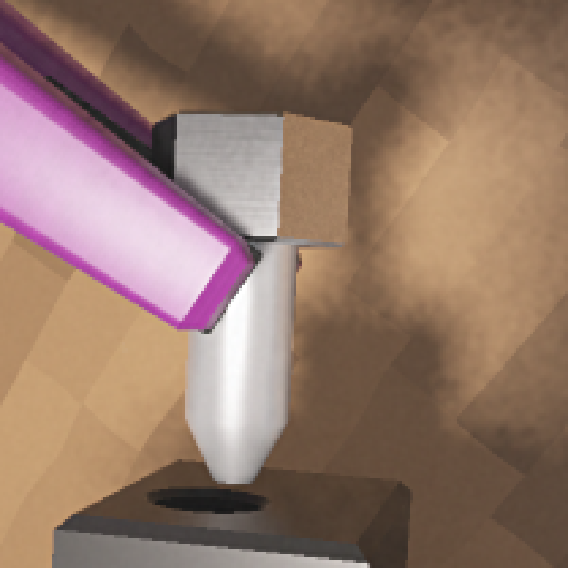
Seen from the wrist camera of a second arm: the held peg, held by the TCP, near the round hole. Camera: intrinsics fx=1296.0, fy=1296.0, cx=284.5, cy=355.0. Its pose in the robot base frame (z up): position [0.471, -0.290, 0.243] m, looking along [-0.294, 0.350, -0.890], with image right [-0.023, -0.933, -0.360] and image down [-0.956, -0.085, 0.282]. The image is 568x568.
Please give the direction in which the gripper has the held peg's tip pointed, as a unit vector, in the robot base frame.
[-0.97, -0.02, 0.25]
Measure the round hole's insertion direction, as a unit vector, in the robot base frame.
[-0.97, 0.00, 0.23]
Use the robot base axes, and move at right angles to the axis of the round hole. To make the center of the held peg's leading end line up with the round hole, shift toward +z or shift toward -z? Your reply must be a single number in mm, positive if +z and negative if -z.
3
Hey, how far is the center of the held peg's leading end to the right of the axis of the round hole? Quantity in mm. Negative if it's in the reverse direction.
3
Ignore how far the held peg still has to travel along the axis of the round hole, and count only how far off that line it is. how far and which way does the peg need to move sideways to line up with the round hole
3 mm left
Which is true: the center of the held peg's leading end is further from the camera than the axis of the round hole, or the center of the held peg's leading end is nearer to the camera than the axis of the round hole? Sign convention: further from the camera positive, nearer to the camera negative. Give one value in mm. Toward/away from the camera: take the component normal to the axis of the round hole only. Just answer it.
2
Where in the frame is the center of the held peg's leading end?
(233, 480)
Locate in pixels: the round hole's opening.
(208, 499)
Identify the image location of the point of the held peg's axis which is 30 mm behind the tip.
(247, 201)
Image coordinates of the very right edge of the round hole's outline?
(264, 502)
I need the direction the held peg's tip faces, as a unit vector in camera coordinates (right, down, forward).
[-0.05, 1.00, 0.05]
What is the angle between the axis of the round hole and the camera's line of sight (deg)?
79°
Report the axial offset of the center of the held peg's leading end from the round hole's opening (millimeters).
2 mm
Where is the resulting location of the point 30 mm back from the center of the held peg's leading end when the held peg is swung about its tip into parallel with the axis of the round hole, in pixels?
(250, 201)
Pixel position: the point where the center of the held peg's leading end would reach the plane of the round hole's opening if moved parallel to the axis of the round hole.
(232, 497)
